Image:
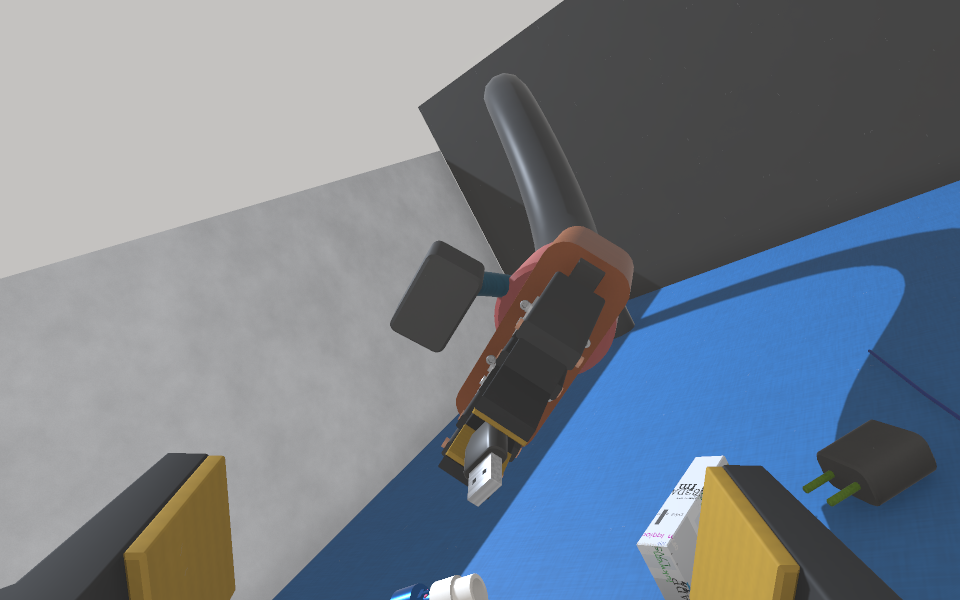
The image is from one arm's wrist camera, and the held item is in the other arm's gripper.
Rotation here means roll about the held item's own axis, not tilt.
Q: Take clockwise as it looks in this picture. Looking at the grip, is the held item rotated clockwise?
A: yes
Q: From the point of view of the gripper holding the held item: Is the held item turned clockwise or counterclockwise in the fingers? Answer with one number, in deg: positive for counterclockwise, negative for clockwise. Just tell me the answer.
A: 10.4
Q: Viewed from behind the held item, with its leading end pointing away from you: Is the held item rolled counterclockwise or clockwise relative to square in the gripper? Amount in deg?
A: counterclockwise, 10.4°
